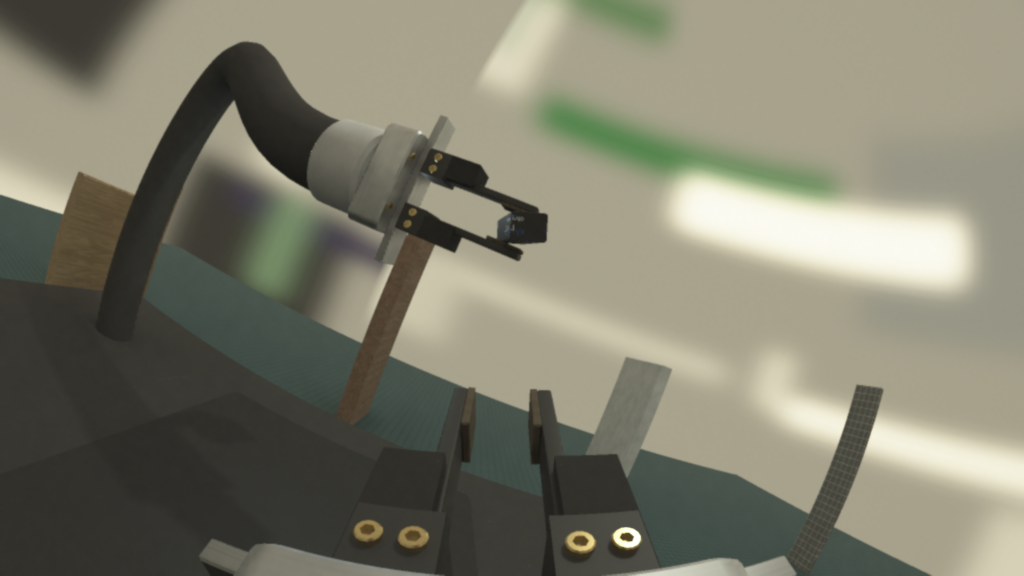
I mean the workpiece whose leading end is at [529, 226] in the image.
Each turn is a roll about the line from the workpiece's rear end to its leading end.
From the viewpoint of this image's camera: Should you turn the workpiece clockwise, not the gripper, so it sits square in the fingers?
Yes
